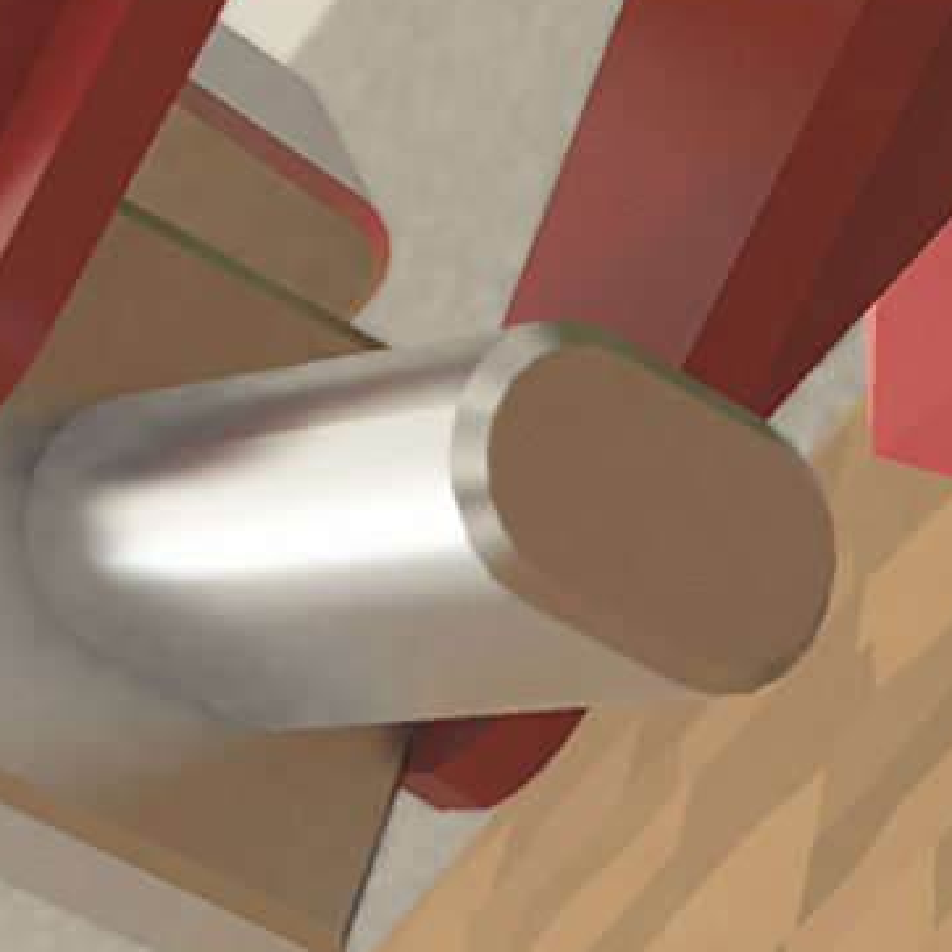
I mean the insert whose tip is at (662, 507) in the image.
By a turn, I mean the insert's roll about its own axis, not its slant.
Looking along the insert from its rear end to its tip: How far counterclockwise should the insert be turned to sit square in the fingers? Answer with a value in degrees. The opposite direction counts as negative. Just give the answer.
5
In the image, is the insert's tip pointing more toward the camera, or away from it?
toward
